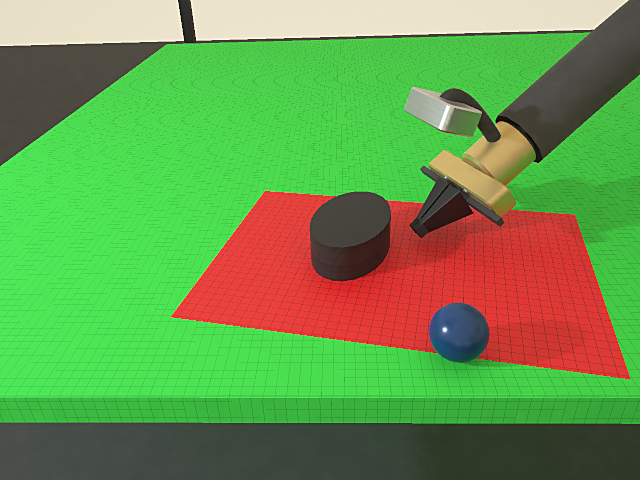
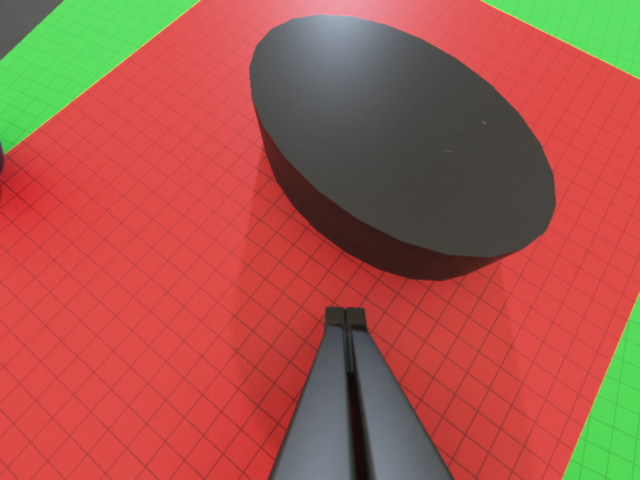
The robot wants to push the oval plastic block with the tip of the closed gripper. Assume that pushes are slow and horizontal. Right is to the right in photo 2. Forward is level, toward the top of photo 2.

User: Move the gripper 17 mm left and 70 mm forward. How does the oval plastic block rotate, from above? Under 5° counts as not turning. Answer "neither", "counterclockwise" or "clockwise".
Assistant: clockwise

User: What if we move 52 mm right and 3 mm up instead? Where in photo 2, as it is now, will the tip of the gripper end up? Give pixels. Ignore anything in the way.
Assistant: [495, 319]

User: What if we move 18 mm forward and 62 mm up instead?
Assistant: [372, 192]
